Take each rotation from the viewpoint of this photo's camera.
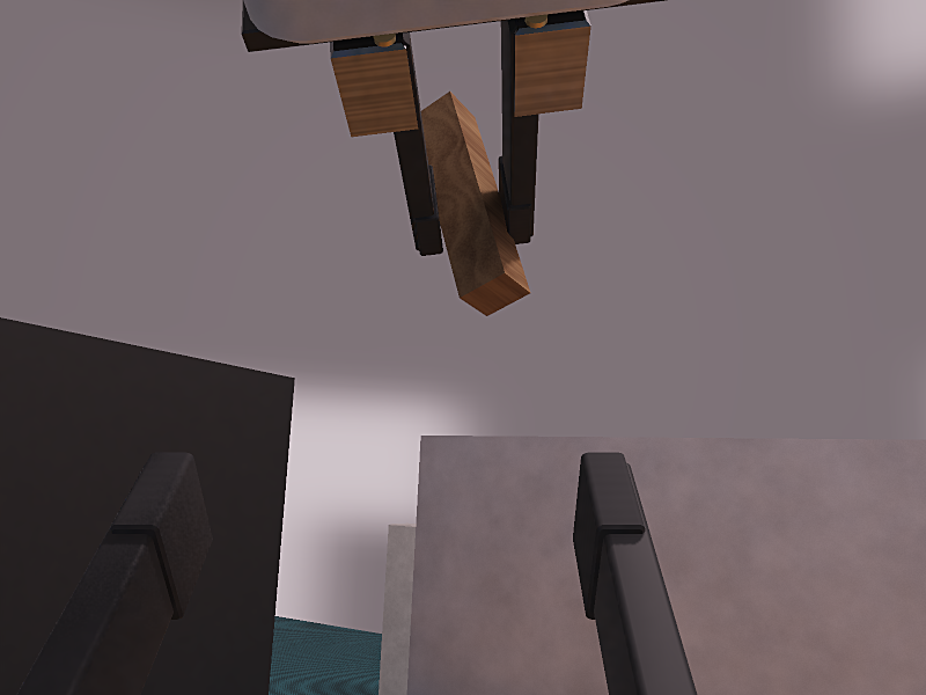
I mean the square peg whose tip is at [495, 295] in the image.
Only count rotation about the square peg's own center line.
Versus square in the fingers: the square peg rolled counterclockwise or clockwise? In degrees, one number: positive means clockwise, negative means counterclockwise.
-30
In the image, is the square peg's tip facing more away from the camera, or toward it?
toward
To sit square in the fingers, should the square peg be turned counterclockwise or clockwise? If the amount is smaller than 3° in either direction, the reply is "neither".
clockwise
